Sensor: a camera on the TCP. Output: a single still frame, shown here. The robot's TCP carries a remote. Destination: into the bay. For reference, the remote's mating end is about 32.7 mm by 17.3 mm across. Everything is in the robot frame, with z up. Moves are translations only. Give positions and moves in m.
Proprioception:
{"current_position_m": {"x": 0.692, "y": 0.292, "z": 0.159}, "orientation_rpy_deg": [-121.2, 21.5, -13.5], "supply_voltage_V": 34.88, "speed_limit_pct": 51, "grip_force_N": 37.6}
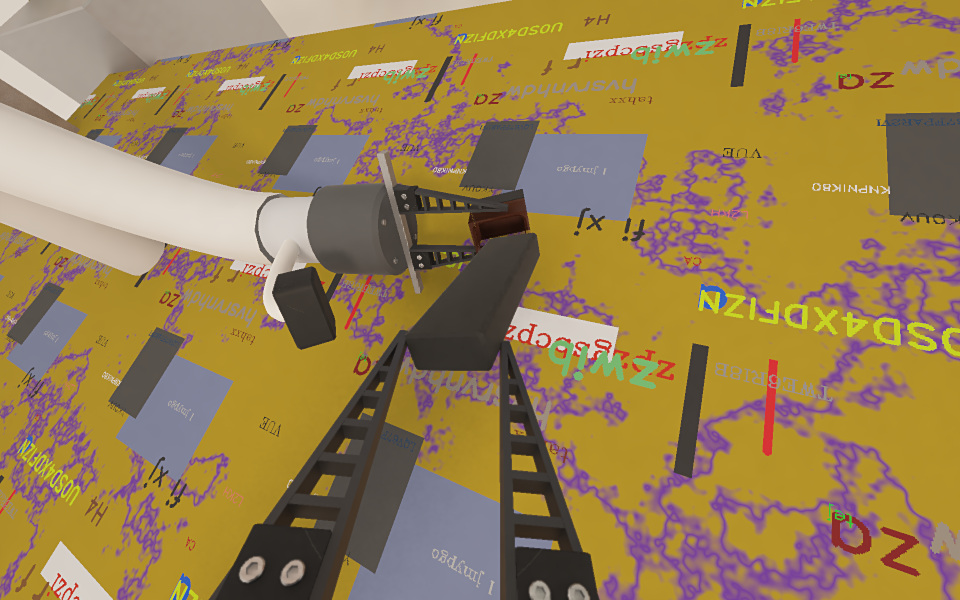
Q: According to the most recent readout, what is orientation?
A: [-121.2, 21.5, -13.5]
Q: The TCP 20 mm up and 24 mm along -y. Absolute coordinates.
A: {"x": 0.692, "y": 0.268, "z": 0.179}
